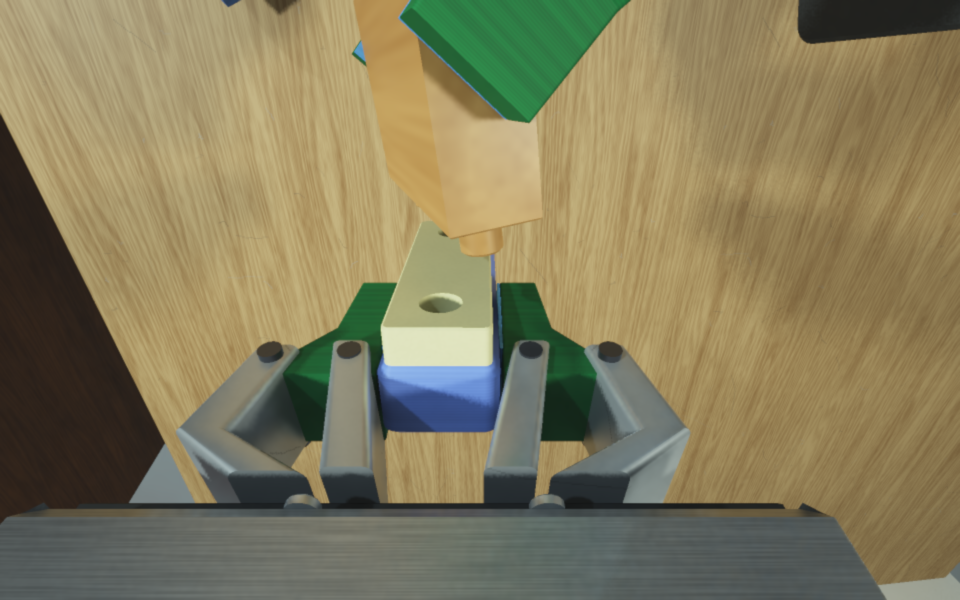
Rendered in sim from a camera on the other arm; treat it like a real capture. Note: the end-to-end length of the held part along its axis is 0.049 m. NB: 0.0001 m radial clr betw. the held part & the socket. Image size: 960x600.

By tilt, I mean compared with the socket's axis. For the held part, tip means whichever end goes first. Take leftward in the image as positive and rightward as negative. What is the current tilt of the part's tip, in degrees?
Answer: -7°
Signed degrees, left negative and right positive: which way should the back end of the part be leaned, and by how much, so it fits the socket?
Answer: +7°
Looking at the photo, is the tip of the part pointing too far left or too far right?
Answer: It's pointing too far right.
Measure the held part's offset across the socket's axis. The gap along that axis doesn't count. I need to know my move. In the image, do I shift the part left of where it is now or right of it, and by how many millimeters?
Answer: Left of it, 1.4 mm
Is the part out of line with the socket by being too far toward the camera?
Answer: No
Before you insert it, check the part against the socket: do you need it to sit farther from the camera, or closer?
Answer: Closer
